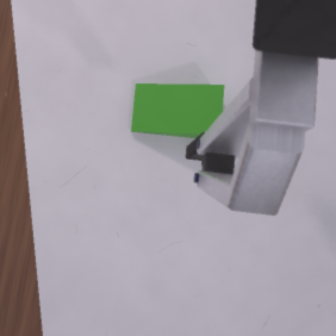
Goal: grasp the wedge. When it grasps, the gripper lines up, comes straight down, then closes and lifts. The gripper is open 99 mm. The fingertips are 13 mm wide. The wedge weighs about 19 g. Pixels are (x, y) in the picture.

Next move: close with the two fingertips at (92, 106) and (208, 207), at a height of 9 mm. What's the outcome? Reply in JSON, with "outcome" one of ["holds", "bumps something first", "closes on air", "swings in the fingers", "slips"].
{"outcome": "closes on air"}
